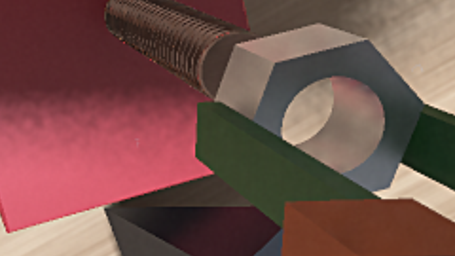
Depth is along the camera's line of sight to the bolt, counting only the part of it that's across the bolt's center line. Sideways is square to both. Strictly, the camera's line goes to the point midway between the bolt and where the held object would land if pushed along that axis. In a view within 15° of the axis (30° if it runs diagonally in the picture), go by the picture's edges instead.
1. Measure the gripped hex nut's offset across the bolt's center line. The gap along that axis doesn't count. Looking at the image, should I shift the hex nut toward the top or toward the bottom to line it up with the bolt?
Shift it toward the top of the image.
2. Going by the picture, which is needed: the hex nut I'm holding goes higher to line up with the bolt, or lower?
higher
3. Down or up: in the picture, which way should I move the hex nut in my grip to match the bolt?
up
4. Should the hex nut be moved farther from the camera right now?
No
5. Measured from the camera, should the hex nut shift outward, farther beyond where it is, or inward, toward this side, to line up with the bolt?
Inward
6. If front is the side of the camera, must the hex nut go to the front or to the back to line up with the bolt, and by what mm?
To the front, 1 mm.
